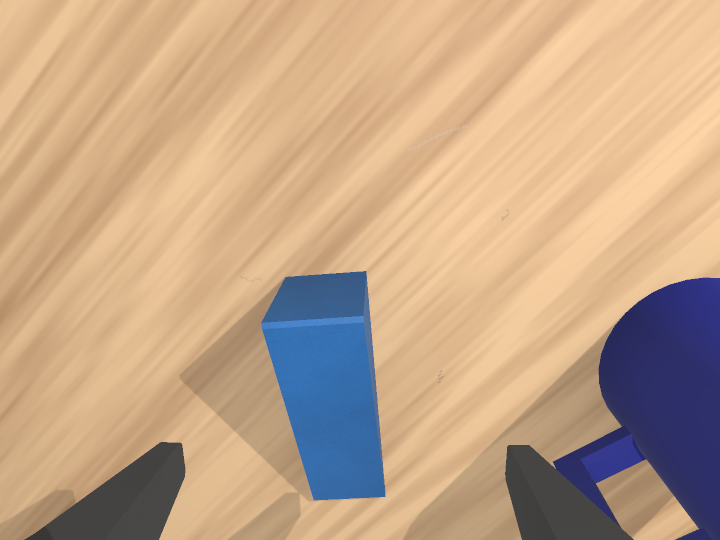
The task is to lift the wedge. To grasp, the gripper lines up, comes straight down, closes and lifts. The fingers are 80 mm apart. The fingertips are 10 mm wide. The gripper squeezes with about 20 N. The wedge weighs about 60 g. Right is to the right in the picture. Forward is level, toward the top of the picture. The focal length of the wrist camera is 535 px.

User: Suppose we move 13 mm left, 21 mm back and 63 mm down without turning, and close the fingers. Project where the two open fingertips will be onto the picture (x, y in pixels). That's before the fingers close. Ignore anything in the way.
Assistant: [212, 398] and [426, 399]

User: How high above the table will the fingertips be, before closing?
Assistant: 10 mm

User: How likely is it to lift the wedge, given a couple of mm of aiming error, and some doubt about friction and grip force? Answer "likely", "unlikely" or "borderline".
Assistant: likely
